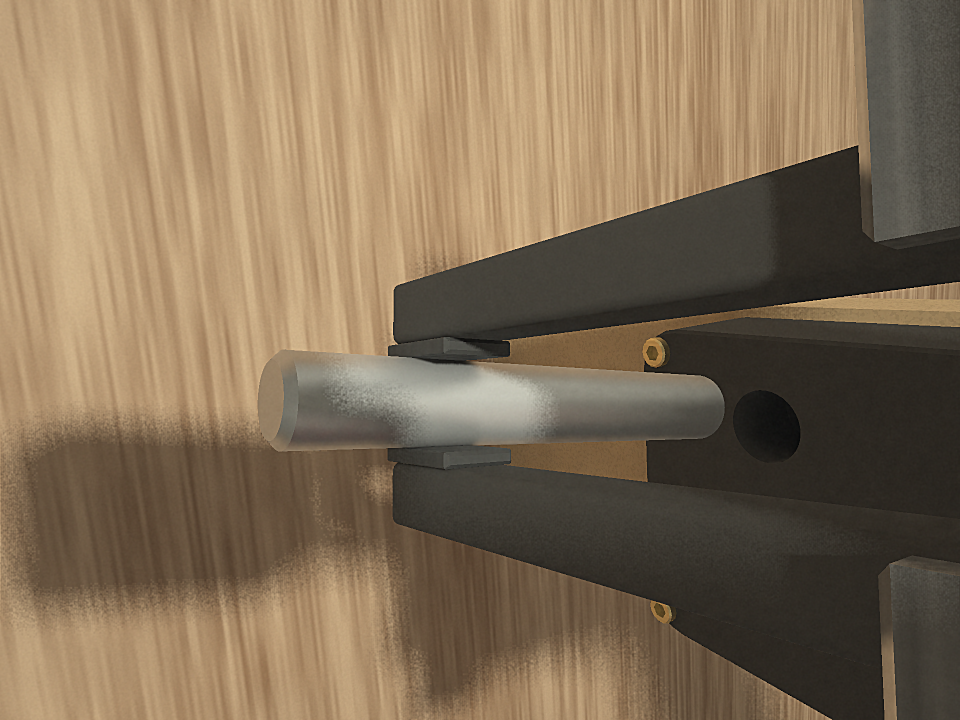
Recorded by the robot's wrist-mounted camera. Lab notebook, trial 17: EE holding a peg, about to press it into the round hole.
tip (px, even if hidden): (700, 407)
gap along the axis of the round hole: 19.9 mm
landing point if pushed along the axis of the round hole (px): (766, 388)
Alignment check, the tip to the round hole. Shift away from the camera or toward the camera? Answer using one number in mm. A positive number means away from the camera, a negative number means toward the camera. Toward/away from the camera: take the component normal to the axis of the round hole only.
3.5
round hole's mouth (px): (765, 426)
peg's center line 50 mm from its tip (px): (479, 403)
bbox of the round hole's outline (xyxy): [733, 390, 800, 463]
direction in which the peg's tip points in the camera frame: [0.81, 0.05, 0.58]
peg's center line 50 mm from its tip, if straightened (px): (469, 471)
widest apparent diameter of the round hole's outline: 77 px
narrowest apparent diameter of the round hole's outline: 63 px
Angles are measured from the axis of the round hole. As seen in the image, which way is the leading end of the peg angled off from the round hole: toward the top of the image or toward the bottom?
bottom
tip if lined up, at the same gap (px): (699, 448)
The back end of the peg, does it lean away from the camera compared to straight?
No
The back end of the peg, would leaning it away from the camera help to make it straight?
Yes
